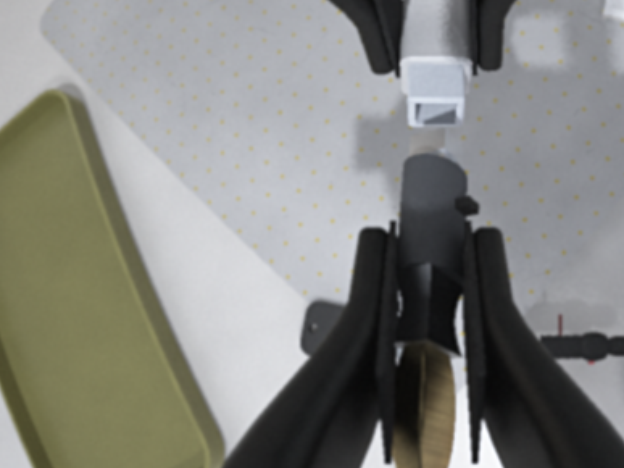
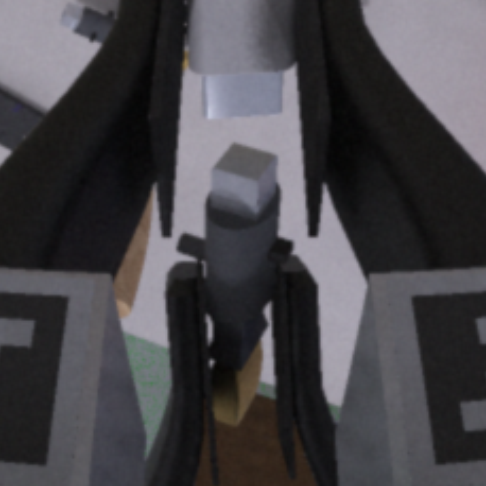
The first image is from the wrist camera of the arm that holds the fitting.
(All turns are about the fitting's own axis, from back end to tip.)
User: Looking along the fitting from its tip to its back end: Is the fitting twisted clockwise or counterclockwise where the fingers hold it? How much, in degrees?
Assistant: Clockwise, 29.1°

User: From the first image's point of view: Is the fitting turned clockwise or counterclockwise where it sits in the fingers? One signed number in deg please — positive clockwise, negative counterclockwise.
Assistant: -29.1

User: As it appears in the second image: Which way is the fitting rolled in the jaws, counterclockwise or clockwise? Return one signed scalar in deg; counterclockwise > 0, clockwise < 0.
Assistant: -29.1
